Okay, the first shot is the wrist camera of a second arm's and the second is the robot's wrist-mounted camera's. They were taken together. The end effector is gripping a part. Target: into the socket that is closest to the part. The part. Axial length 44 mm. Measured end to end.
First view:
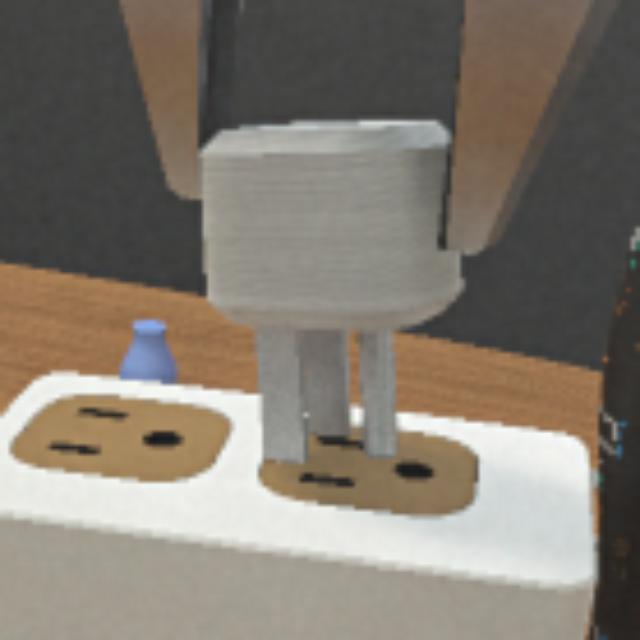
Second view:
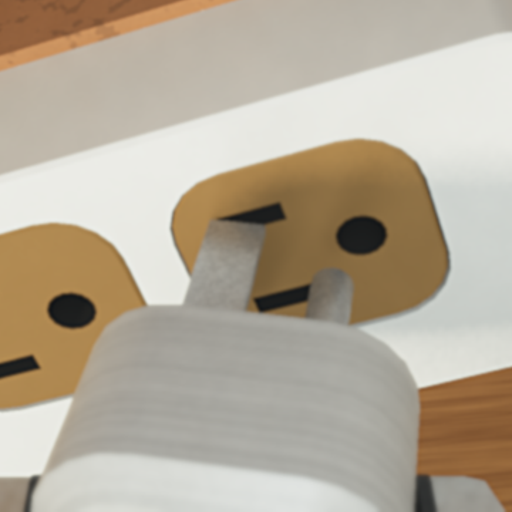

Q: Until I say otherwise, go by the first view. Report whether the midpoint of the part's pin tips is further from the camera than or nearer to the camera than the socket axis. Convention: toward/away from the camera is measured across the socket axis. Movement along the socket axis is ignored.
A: Nearer
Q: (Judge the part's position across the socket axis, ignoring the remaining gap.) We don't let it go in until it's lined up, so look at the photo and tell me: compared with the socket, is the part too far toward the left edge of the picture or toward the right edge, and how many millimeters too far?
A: Toward the left edge, 4.2 mm
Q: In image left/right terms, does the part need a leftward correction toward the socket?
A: No
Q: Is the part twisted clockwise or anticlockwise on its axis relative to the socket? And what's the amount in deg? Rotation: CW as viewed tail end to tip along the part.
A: 19° clockwise
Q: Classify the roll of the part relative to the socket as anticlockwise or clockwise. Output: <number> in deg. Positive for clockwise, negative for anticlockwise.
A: 19
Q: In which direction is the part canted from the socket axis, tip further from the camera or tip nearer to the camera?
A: Nearer
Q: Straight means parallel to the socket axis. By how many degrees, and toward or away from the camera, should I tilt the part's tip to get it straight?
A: 8 degrees, away from the camera.
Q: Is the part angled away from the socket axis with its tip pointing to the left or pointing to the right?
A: Right
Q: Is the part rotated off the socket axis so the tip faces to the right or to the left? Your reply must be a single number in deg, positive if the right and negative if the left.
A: 7
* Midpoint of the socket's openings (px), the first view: (371, 465)
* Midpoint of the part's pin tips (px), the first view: (342, 452)
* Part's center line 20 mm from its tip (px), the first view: (335, 307)
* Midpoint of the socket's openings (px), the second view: (311, 248)
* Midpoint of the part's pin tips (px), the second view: (281, 276)
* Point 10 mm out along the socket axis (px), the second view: (317, 309)
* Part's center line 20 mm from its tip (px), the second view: (254, 397)
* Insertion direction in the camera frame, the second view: [0.00, -0.55, 0.83]
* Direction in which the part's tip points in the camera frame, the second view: [0.17, -0.48, 0.86]
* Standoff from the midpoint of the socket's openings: 2.0 mm
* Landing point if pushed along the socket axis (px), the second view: (281, 264)
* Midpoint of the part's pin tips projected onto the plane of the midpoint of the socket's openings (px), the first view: (341, 465)
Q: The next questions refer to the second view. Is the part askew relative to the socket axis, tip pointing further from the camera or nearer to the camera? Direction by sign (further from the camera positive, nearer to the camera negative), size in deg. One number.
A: 5
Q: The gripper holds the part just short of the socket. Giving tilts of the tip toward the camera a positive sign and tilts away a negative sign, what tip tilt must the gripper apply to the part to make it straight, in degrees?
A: +5°
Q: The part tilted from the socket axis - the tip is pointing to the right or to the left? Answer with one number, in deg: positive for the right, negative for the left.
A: 10
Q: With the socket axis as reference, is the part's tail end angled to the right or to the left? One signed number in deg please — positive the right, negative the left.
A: -10
